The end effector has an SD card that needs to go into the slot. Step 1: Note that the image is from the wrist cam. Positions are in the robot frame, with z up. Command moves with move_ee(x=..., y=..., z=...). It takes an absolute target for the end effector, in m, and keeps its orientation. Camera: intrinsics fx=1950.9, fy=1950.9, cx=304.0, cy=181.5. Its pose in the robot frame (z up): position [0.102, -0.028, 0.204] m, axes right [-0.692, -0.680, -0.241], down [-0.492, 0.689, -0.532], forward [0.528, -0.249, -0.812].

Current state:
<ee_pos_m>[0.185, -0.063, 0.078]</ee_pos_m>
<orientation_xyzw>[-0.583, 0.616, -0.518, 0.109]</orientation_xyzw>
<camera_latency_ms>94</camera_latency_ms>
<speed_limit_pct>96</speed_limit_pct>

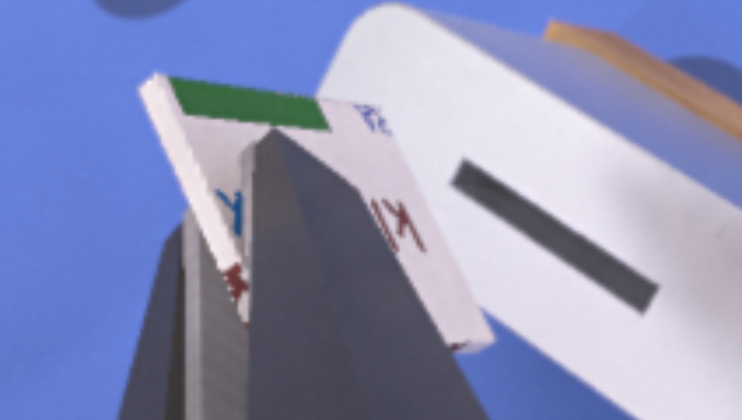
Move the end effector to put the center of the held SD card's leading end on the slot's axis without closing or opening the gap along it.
move_ee(x=0.185, y=-0.063, z=0.078)
